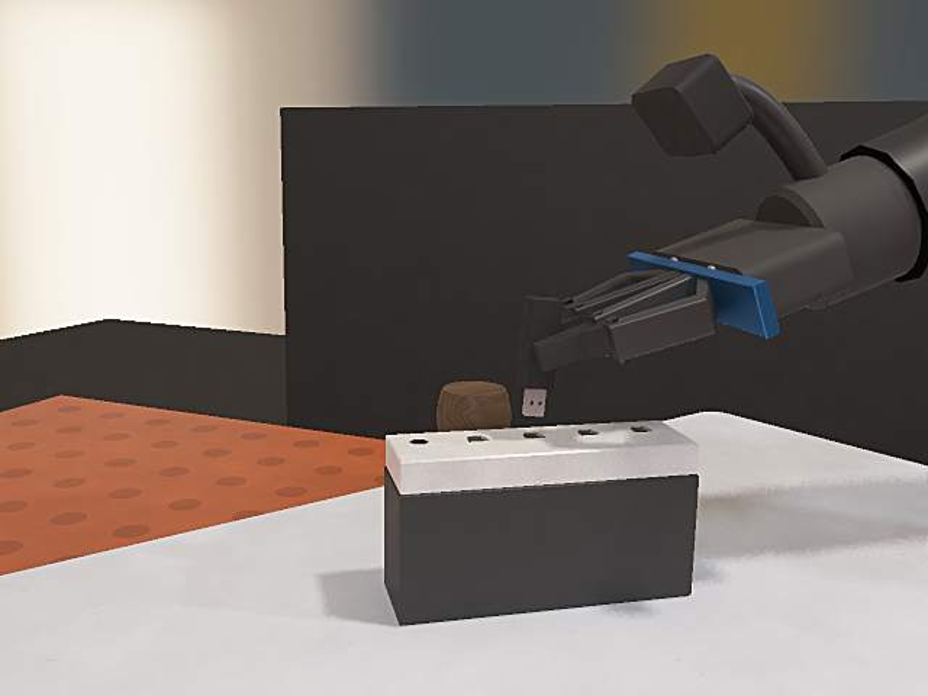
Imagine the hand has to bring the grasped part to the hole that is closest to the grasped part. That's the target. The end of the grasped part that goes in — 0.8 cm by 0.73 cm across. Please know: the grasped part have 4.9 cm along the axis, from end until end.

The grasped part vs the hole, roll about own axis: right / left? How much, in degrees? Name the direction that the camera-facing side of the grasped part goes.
Hard to tell from this view: somewhere between 19.0° left and 17.0° right. I'd look again from closer, or from another side.

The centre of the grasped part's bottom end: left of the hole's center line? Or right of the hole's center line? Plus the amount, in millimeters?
Left, 0.9 mm

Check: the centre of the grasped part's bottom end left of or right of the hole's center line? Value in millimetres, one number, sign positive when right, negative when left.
-0.9

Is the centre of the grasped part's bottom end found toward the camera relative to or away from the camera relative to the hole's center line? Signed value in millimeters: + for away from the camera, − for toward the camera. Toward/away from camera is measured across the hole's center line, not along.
-0.9

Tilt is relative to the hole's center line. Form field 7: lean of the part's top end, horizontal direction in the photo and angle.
Right, 4.2°
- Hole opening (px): [533, 435]
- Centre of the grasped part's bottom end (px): [531, 414]
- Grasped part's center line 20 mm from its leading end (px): [536, 367]
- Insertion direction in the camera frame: [-0.02, 0.98, 0.19]
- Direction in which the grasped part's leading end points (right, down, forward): [-0.09, 0.98, 0.17]
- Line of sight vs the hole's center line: 73.5°
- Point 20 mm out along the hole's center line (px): [534, 389]
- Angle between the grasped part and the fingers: 65.6°
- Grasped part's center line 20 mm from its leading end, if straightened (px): [533, 367]
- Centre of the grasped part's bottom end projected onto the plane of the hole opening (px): [531, 435]
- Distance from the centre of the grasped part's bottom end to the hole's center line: 1.2 mm
